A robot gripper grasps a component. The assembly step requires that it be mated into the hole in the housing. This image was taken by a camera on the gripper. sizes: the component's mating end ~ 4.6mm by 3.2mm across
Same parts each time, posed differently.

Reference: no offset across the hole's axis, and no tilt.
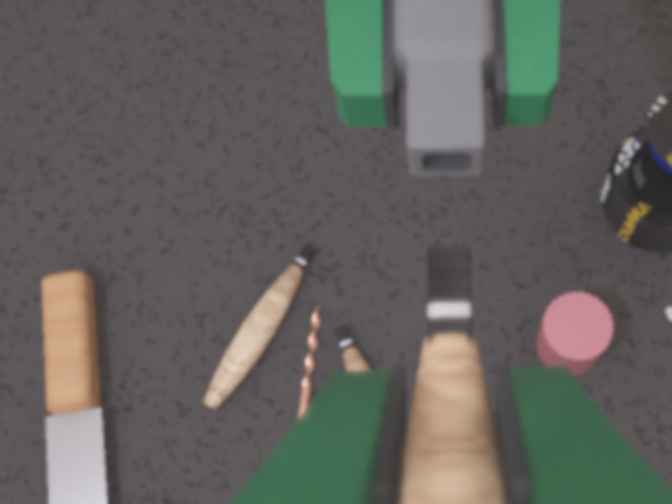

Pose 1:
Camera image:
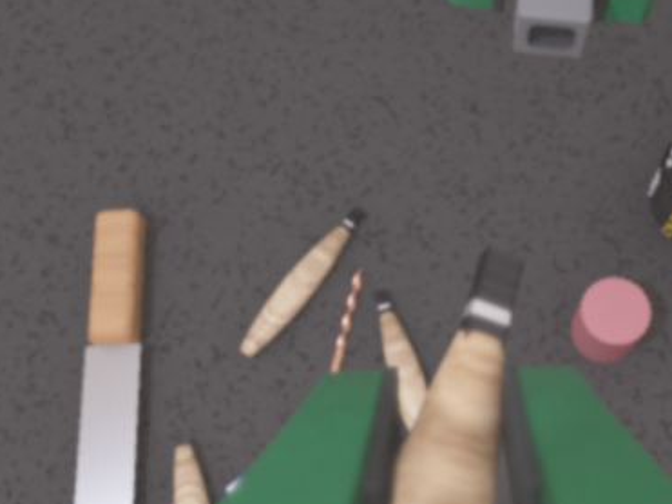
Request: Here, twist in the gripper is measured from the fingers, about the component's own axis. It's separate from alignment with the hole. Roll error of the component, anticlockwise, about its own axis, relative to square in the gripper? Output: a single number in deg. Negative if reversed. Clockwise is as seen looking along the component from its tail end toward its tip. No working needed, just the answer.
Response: -19

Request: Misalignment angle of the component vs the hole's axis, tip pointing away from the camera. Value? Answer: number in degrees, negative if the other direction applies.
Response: 2
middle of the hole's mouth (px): (551, 37)

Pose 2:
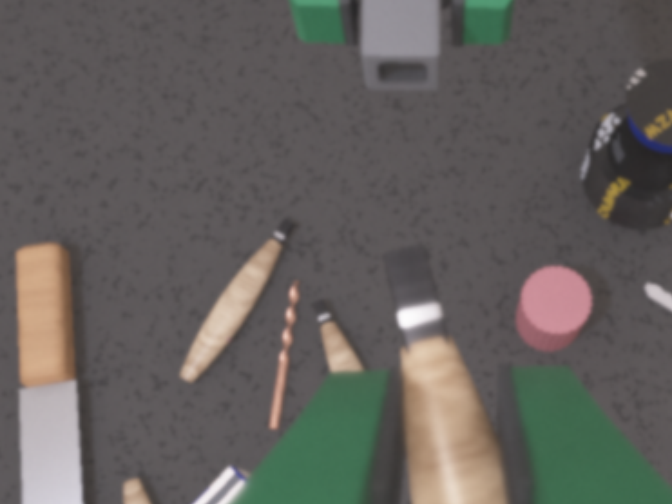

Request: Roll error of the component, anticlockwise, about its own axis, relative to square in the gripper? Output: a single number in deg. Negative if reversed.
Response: -1

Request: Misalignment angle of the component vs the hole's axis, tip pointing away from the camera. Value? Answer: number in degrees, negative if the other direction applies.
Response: -8
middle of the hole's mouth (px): (402, 73)

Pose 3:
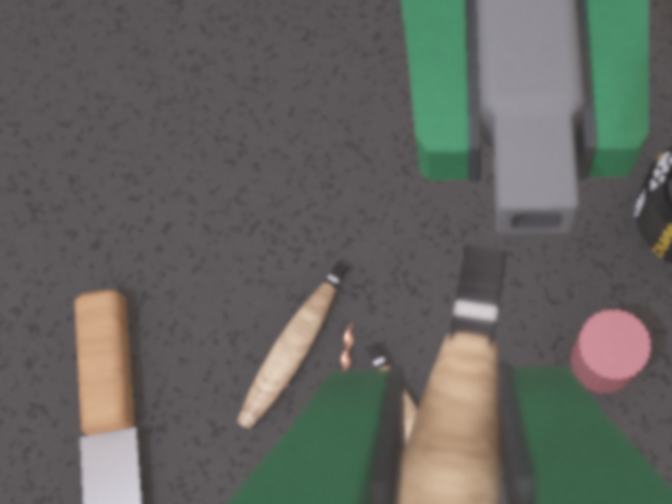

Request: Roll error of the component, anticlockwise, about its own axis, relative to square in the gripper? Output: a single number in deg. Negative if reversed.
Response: 0

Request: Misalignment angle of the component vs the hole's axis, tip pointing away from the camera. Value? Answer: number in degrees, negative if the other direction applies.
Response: 1
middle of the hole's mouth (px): (536, 221)

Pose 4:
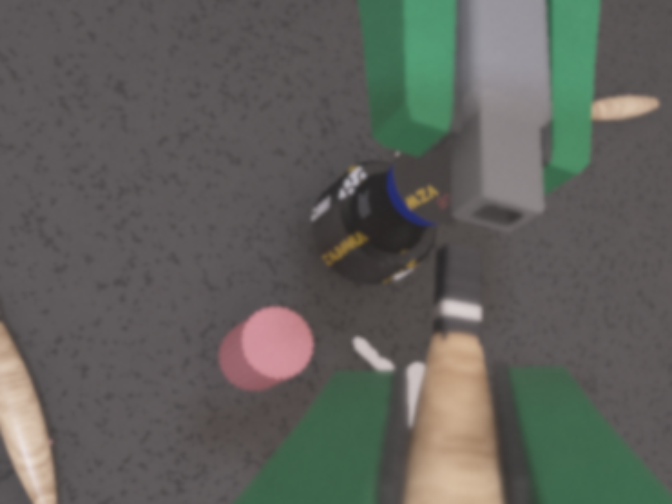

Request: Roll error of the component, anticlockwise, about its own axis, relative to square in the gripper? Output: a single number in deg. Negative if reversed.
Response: -26

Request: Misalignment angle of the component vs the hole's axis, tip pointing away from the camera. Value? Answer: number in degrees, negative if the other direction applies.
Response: 0
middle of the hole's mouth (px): (497, 215)

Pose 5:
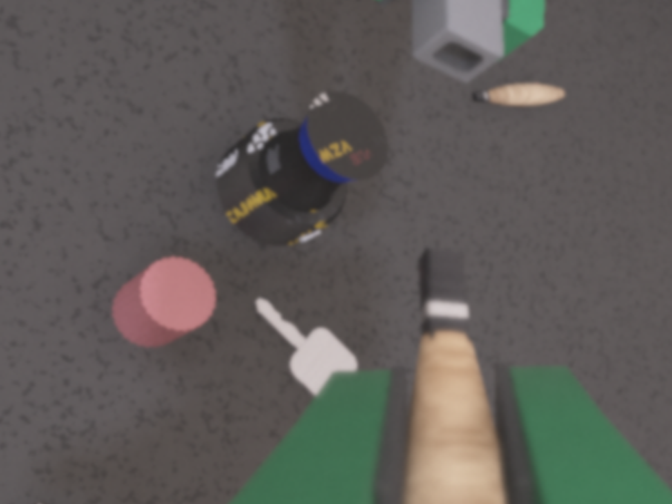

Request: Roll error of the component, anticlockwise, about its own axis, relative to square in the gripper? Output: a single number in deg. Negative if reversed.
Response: -20

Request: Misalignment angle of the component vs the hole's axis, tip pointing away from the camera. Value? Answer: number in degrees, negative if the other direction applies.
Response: 5
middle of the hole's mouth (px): (458, 57)

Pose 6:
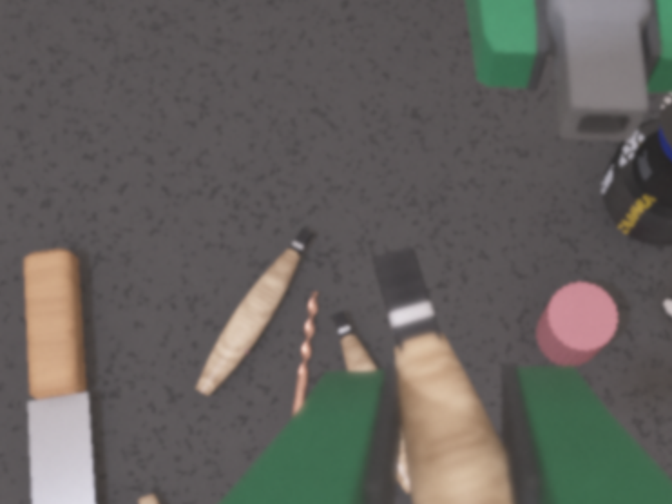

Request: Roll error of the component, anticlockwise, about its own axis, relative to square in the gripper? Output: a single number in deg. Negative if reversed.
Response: 0

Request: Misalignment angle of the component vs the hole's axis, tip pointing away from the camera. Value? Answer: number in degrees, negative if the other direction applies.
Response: -2
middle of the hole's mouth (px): (603, 124)

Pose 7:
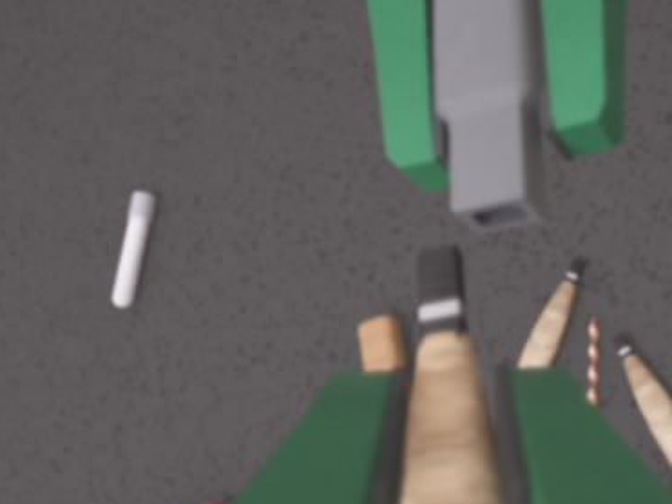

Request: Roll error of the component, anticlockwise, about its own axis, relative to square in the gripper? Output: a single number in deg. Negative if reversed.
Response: 20

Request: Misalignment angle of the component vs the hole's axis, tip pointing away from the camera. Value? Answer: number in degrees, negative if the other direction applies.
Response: 3
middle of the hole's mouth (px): (499, 216)
